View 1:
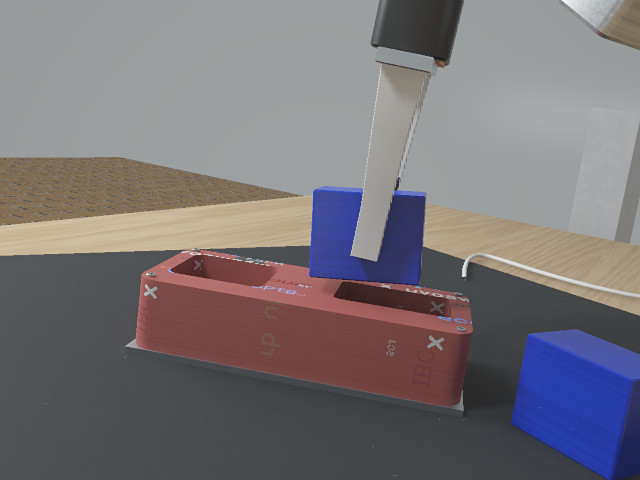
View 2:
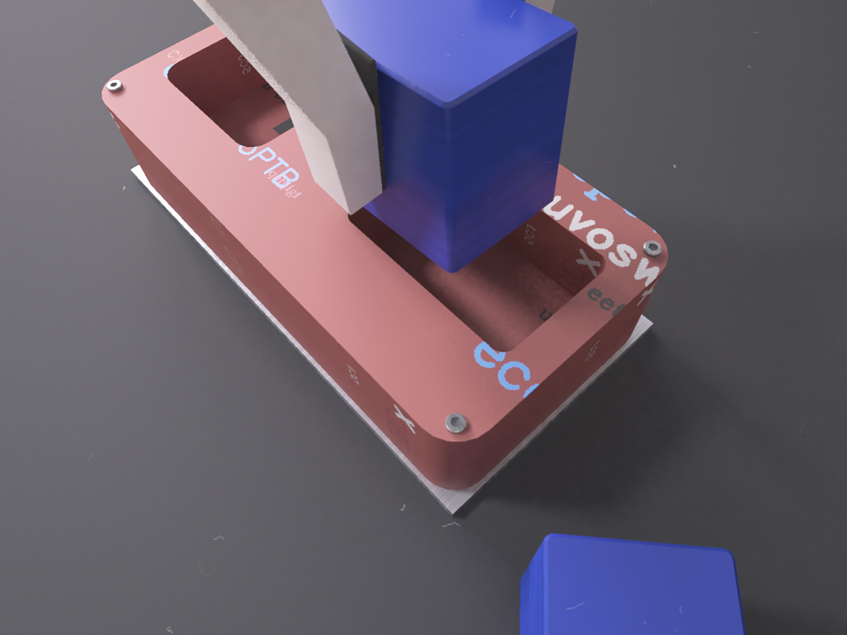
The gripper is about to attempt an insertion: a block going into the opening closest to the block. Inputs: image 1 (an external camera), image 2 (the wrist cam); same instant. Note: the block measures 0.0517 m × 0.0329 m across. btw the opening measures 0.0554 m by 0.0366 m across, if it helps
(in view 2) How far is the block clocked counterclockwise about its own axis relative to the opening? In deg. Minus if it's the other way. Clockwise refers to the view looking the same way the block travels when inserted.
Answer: 0

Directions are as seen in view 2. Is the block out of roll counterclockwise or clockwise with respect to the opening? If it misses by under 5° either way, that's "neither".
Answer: neither

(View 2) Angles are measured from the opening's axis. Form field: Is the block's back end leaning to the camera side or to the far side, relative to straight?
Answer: The back end leans 6° to the far side.

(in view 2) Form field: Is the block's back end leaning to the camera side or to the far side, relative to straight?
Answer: The back end leans 6° to the far side.

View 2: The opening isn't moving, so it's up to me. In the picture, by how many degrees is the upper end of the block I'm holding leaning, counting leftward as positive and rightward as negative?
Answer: 2°

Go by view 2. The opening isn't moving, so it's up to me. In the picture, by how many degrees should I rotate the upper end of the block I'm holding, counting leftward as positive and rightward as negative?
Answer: -2°

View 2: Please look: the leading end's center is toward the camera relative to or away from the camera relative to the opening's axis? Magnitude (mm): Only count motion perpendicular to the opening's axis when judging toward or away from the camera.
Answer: 9.4 mm away

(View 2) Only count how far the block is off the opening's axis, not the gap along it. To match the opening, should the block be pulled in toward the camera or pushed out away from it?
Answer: Pulled in
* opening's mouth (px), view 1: [393, 298]
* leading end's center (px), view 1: [366, 275]
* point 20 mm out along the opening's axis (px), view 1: [400, 258]
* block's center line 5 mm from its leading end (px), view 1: [367, 265]
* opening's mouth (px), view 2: [472, 237]
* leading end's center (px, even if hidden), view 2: [426, 181]
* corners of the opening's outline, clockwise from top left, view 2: [341, 214], [448, 141], [612, 263], [503, 358]
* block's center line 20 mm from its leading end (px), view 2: [422, 108]
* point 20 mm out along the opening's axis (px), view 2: [476, 179]
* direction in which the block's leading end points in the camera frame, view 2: [0.05, 0.60, 0.80]
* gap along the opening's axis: 9.2 mm
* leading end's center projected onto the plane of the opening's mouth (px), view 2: [427, 207]
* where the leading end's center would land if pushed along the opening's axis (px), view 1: [363, 293]
